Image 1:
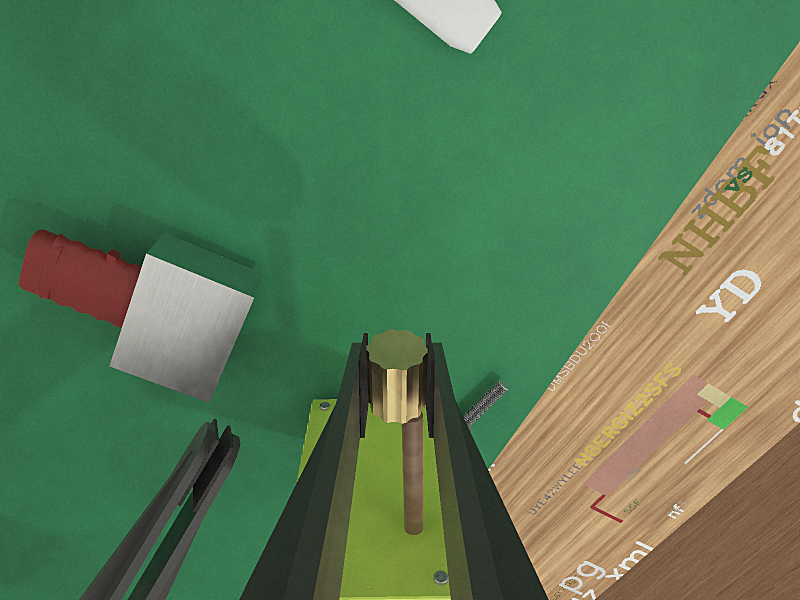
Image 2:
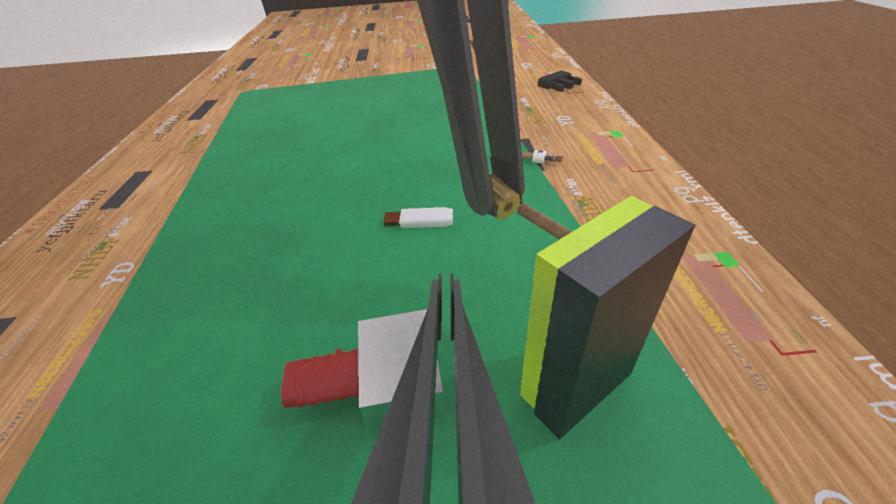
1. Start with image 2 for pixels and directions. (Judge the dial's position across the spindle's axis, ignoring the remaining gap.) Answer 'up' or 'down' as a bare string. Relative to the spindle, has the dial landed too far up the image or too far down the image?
down
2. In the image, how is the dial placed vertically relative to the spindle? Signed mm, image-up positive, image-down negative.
-2.7 mm
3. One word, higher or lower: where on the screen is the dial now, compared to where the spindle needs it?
lower
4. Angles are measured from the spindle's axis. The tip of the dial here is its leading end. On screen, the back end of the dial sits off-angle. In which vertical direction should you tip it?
Down
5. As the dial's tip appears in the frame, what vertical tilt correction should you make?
Tip tilted up
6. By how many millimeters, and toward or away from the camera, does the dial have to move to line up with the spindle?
2.9 mm away from the camera.
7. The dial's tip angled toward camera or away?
away
